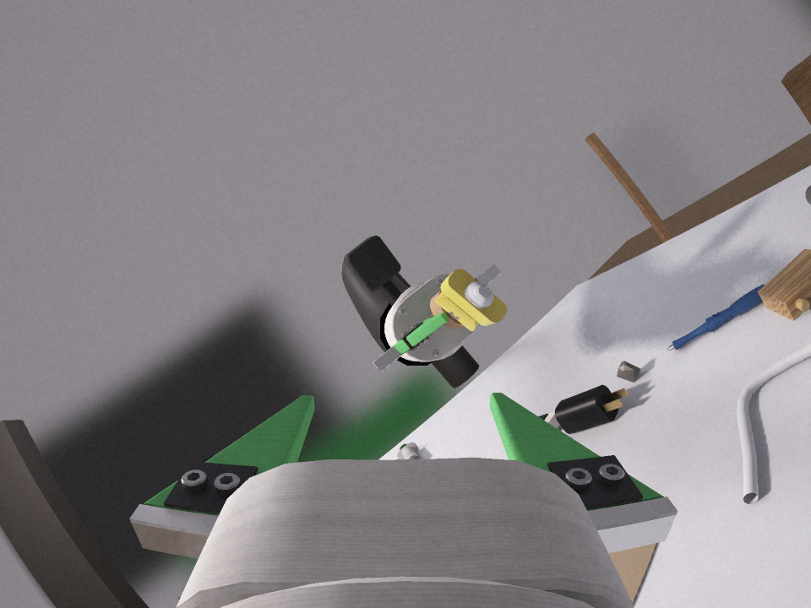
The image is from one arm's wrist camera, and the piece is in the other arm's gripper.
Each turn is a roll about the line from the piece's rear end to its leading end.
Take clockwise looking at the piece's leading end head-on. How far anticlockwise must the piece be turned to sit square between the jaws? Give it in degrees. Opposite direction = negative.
-12

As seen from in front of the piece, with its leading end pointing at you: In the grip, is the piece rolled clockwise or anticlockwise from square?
anticlockwise

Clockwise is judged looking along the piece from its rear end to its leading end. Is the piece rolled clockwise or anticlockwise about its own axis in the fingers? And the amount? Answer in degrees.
12° clockwise

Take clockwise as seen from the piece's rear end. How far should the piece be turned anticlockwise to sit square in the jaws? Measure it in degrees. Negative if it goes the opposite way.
12
